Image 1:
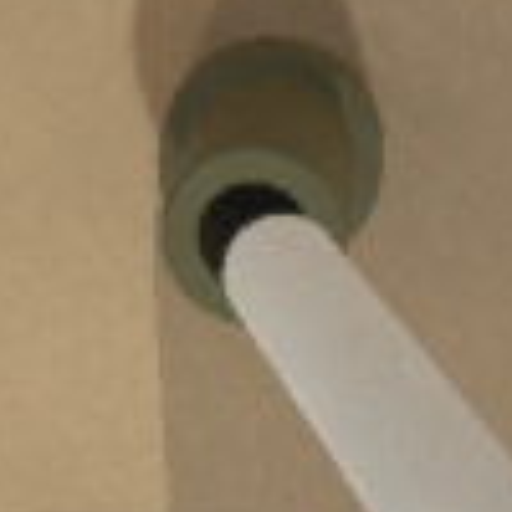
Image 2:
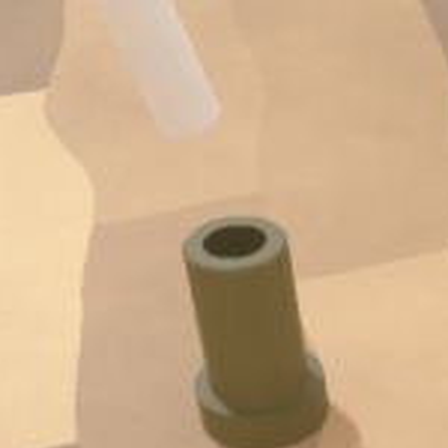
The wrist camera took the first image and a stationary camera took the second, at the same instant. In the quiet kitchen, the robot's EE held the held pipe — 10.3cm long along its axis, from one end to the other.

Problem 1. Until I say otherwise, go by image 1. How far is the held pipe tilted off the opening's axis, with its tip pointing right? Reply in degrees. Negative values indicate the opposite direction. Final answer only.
-13.0
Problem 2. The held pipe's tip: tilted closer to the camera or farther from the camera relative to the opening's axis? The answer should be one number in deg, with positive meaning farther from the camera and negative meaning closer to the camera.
4.1
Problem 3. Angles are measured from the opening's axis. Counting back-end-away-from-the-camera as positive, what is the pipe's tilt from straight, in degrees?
-4.1 degrees
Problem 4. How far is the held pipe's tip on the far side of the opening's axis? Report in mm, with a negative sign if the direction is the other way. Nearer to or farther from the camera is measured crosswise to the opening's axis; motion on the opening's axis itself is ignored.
-3.5
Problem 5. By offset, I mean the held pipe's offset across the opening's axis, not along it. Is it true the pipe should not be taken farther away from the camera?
No
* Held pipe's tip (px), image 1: [281, 271]
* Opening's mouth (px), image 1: [254, 237]
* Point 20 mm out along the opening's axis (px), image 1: [236, 321]
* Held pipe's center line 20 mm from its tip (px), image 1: [344, 356]
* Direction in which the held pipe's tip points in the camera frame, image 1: [-0.24, -0.35, 0.91]
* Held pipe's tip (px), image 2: [190, 119]
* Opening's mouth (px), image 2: [234, 241]
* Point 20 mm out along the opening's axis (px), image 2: [208, 94]
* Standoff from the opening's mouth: 18.7 mm
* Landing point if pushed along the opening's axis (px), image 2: [216, 257]
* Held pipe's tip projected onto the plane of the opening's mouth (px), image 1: [294, 196]
